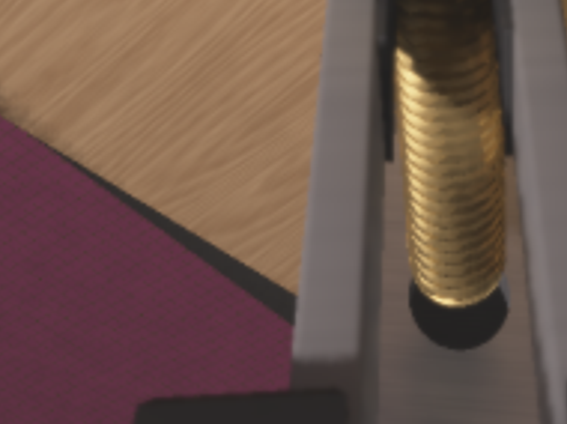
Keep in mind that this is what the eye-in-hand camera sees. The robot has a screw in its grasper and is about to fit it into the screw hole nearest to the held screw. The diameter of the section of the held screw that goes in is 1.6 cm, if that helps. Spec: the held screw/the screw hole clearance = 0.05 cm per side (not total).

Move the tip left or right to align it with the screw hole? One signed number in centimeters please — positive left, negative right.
-0.05
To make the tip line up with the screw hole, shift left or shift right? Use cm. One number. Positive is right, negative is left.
0.05
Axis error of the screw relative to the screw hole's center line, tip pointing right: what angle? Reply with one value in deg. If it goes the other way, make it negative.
4
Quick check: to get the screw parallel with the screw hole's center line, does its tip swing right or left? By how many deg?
Left, 4°
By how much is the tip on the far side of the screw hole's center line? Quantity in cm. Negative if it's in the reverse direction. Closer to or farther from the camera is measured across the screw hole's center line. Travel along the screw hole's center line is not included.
-0.19
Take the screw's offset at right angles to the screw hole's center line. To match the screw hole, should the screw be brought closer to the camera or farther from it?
Farther
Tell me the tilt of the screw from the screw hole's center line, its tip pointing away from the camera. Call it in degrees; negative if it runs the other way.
-1
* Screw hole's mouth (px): (459, 294)
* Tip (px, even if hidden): (458, 258)
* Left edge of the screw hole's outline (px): (408, 291)
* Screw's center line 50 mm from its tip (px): (445, 22)
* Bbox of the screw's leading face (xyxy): [413, 215, 503, 304]
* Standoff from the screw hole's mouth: 1.24 cm
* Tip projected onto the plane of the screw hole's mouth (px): (455, 306)
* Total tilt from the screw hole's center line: 4°
